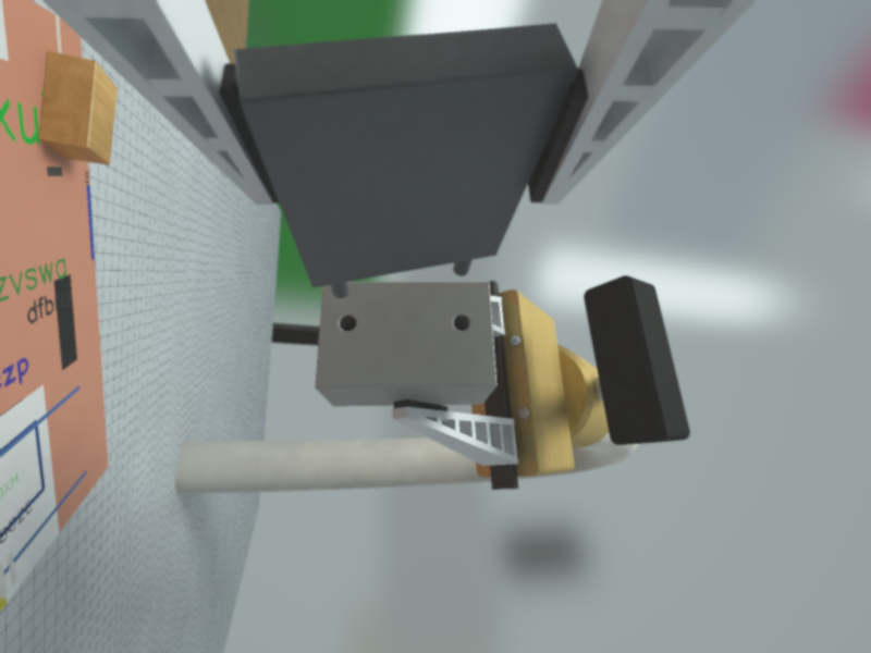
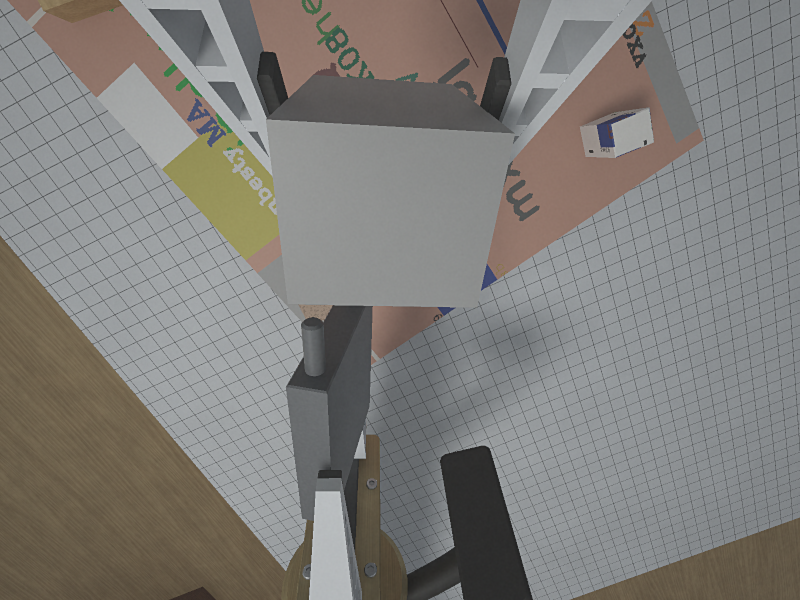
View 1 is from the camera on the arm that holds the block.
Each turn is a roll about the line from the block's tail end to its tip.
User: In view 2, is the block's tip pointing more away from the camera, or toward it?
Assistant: Toward
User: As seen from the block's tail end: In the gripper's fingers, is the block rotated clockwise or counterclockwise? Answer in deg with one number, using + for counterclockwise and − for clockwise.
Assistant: 12
